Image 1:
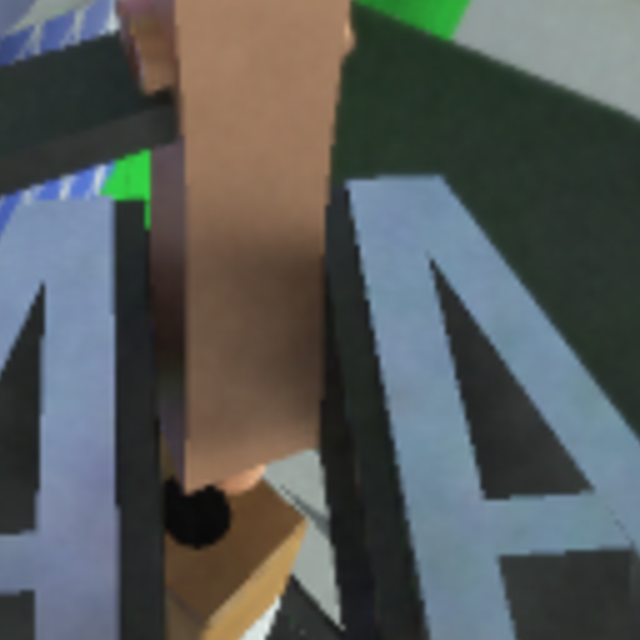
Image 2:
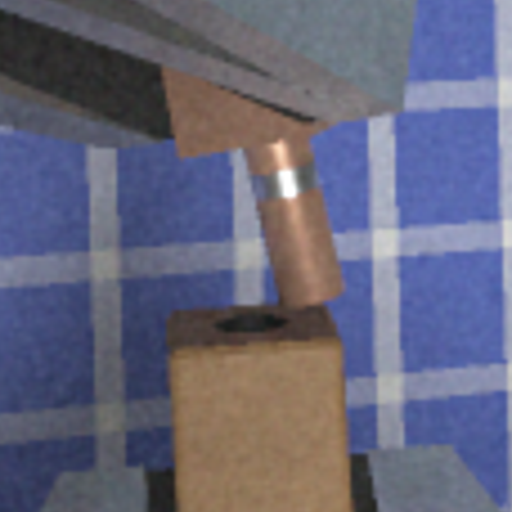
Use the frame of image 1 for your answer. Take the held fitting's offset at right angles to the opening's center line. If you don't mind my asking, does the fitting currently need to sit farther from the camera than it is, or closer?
closer
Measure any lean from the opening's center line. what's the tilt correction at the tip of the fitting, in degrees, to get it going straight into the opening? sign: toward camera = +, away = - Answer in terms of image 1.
+9°
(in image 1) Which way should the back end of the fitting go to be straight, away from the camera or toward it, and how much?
Away from the camera, 9 degrees.
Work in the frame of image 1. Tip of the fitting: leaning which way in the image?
Right
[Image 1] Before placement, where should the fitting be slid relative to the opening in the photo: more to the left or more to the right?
It should be slid more to the left.
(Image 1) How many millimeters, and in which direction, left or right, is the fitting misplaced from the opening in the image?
1.2 mm, right
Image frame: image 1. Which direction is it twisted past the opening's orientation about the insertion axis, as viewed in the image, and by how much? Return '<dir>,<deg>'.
clockwise,29
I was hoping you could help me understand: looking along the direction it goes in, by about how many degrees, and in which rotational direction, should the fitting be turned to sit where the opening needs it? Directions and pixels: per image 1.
29° counterclockwise
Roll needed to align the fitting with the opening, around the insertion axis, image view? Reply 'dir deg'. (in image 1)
ccw 29
